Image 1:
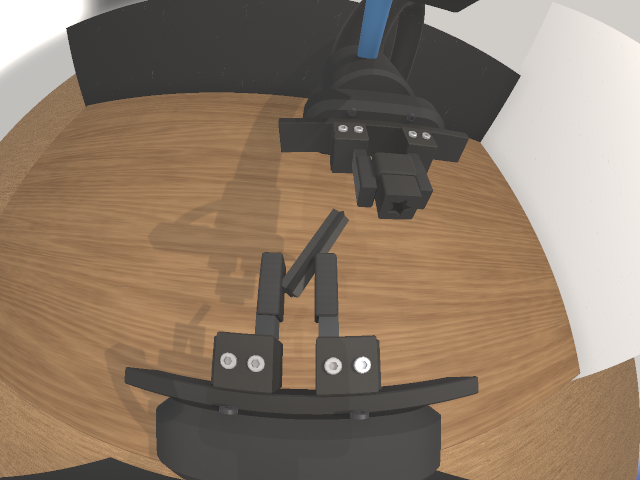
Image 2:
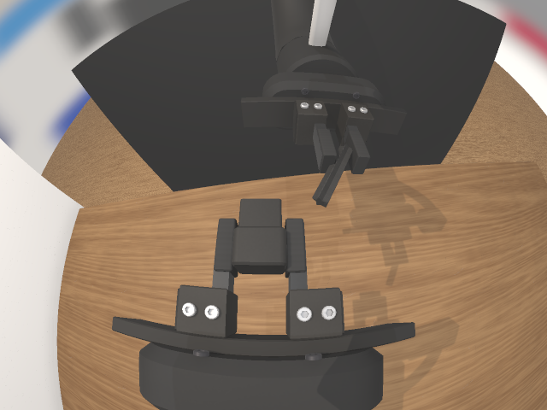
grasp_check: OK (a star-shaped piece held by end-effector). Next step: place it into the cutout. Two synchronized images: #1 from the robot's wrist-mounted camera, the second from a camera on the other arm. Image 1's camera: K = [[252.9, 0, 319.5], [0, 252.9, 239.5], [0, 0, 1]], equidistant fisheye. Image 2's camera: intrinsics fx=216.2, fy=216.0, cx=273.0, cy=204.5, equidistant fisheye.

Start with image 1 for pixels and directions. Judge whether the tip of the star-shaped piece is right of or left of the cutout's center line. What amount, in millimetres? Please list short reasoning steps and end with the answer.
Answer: Tip at [340, 215], cutout at [399, 208]
Gap along the axis ≈ 3.7 mm
Pushed straight in, it lands at [340, 208]
Its miss has a component of 59.2 px left
Scale that way ≈ 2.35 px/mm
Offset = 59.2 / 2.35 = 25.2 mm
So: Left, 25.2 mm
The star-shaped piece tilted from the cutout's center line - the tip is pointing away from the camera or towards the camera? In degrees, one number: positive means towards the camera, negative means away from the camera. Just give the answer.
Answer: -10
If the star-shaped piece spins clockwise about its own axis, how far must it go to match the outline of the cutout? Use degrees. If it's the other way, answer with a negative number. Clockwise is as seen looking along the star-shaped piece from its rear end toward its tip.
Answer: 0
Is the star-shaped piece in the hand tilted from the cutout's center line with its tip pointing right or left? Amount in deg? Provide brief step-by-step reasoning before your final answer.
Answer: Tip at [340, 215]
30 mm back along its center line: [301, 272]
If it were straight, that would be at [344, 283]
The difference has a component of 40.0 px left
At about 2.79 px/mm, that's 40.0 / 2.79 = 14.3 mm
Its rear end leans asin(14.3 / 30) = 28° that way, so its tip points right
So: Right, 28°
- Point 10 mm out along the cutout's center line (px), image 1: [404, 226]
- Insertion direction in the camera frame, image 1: [0.00, -0.84, 0.54]
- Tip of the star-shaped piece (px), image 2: [319, 202]
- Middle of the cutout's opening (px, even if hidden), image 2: [261, 208]
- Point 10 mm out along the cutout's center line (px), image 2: [262, 188]
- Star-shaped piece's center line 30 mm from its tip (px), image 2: [341, 159]
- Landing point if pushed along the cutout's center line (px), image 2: [320, 209]
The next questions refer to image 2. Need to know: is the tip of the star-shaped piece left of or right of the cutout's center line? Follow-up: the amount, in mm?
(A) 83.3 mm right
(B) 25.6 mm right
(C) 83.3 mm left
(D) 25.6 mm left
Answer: B
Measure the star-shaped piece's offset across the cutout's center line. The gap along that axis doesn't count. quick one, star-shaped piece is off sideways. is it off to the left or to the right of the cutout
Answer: to the right
